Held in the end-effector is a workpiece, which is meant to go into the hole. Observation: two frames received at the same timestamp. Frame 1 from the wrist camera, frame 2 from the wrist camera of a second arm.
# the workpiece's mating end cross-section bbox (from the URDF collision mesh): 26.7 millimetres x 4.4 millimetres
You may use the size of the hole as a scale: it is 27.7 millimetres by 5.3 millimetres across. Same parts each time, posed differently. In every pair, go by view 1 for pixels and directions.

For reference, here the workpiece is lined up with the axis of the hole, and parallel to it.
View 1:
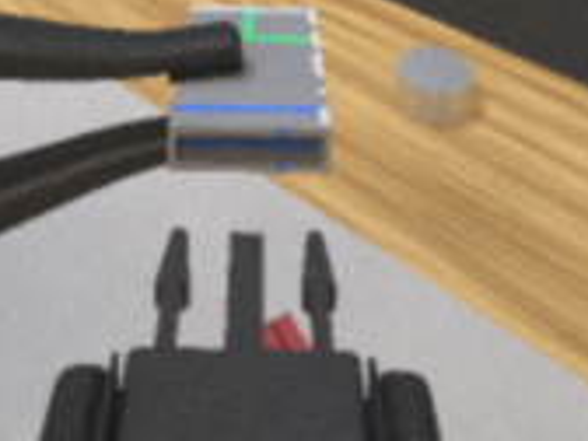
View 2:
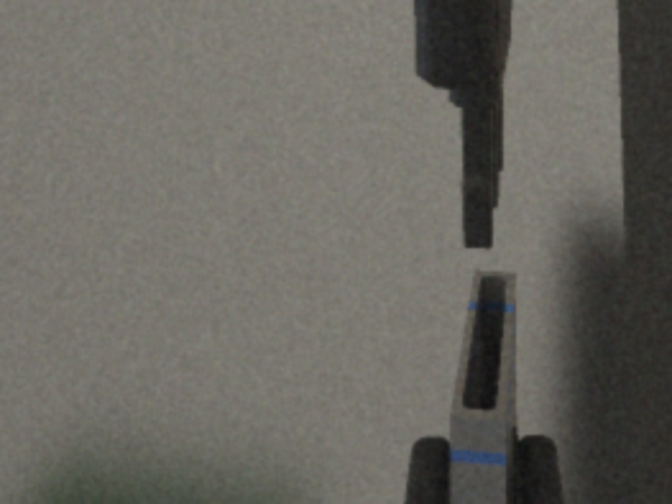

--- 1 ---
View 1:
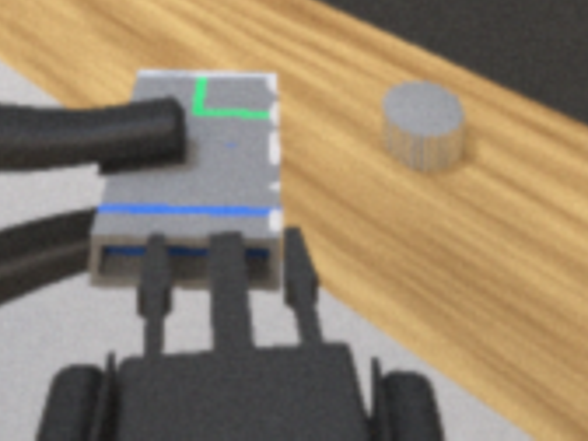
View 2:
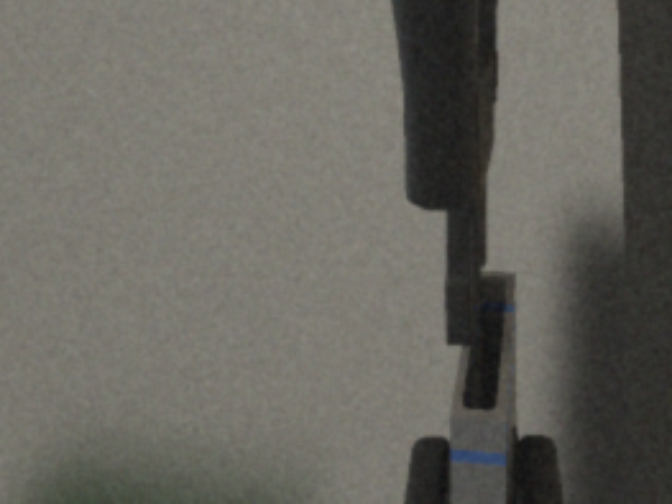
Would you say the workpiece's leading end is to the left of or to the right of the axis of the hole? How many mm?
6 mm right
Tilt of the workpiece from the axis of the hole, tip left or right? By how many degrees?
6° left
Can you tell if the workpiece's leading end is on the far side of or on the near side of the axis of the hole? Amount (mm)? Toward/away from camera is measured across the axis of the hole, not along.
5 mm to the near side
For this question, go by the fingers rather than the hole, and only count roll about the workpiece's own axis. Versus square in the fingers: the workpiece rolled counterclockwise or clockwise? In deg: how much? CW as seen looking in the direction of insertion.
0°
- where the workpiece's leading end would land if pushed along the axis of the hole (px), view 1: (225, 237)

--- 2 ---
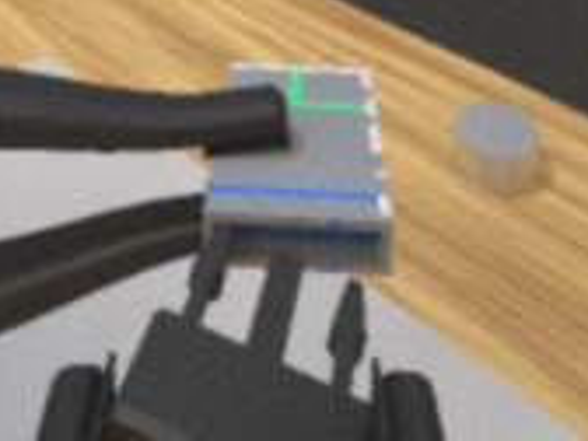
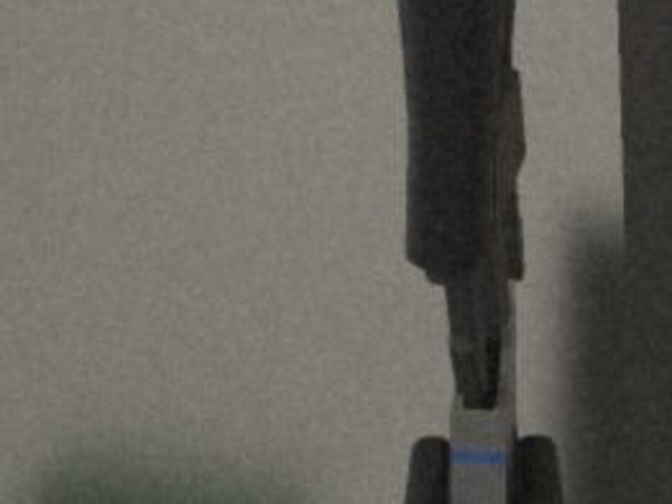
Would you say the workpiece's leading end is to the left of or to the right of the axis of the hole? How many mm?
2 mm left
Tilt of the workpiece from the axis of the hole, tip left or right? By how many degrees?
9° right
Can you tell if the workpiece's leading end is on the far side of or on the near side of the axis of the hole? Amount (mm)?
1 mm to the far side
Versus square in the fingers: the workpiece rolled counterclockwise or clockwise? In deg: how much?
14° clockwise
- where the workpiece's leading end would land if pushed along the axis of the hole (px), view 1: (287, 252)

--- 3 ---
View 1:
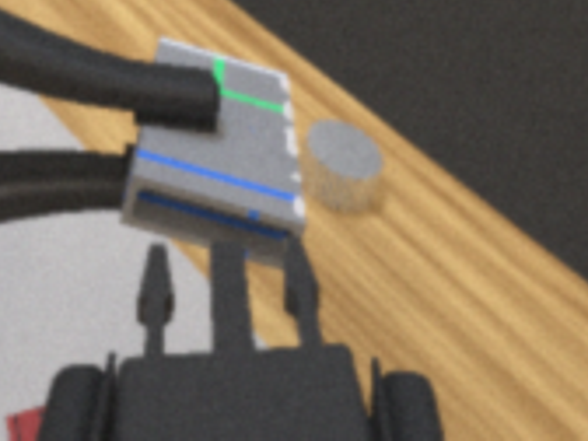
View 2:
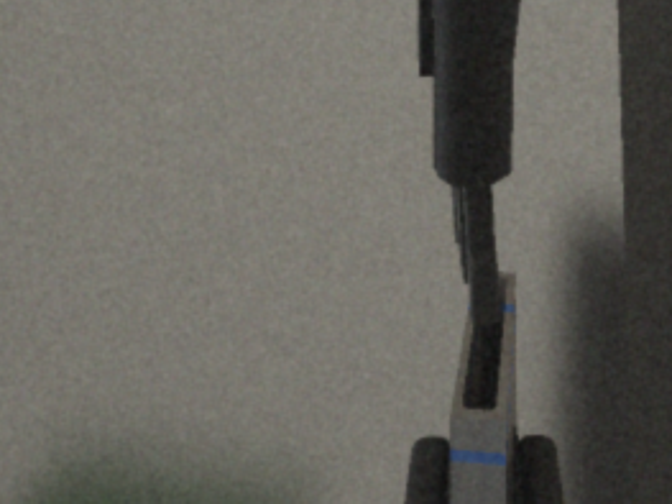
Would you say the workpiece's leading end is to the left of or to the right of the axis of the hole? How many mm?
2 mm right
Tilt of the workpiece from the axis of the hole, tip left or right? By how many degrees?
4° left
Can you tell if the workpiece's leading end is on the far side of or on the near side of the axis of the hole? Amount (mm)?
2 mm to the near side
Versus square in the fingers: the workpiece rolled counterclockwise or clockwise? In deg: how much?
0°
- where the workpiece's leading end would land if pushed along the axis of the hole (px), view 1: (226, 213)
